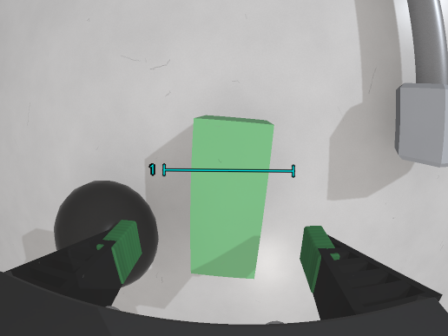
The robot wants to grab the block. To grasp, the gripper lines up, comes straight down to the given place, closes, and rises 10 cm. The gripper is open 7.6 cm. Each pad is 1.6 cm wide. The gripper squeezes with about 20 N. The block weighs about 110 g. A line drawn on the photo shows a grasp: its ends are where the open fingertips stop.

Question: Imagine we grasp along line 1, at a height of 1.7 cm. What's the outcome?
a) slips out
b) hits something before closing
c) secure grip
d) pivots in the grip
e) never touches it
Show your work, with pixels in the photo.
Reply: Open fingertips: [164, 169] and [293, 171]
Way in: clear.
The fingers overlap it by 2.1 cm from their tips.
Width at the pads: 3.8 cm
Once gripped, the pads press on it head-on.
Weight: about 110 g
Center of mass: [228, 196], 1.5 cm horizontally from the middle of where it's gripped
The pads can hold that.
Answer: c
